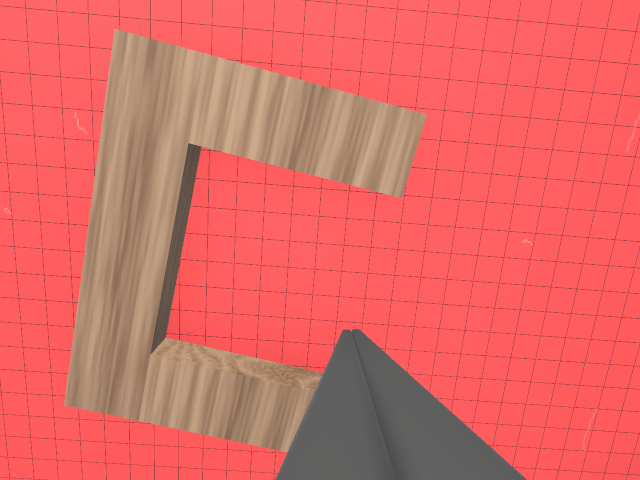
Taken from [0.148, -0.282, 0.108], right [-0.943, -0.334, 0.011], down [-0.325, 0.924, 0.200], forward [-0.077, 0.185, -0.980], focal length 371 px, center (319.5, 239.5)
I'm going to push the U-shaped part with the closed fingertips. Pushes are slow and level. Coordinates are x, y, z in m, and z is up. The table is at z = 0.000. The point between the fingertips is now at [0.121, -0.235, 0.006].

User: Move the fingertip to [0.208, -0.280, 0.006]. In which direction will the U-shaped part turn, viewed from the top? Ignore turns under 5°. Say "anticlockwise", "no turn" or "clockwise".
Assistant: anticlockwise

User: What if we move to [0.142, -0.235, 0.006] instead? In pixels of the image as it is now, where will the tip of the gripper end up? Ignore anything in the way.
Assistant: [284, 323]

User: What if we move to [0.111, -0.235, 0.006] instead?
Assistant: [381, 354]

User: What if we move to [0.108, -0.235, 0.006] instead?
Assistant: [390, 357]
